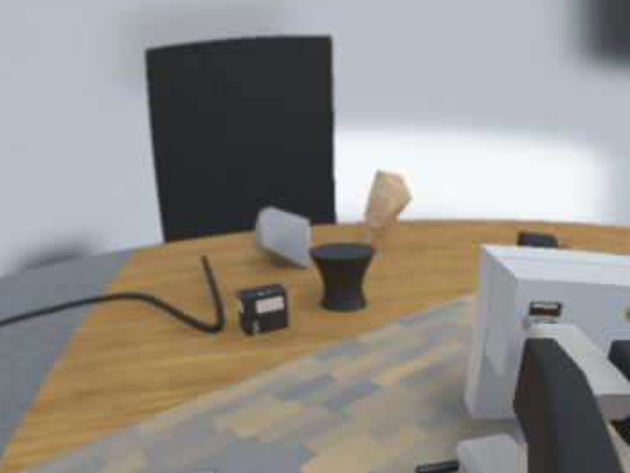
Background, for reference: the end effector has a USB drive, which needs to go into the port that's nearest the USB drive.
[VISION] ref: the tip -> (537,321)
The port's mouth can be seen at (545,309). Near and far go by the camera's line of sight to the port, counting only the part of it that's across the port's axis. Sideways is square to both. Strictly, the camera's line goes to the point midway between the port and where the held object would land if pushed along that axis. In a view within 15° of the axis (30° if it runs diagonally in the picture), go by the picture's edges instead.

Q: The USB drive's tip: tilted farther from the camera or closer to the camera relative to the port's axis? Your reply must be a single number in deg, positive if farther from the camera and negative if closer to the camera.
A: 0
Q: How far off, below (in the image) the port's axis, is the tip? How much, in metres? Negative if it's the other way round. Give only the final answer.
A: 0.0051
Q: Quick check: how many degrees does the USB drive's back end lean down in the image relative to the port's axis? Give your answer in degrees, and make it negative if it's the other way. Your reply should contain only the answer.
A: 0
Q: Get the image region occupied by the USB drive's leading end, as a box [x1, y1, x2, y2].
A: [521, 315, 554, 328]
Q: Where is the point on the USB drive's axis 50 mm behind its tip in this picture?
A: (605,400)
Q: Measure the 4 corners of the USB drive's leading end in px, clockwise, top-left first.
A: (523,315), (554,316), (551,328), (521,327)
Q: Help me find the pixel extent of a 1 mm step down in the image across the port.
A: 2.7
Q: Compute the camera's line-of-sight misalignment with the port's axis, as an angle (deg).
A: 32 degrees
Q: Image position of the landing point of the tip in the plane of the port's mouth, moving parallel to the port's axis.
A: (532,315)
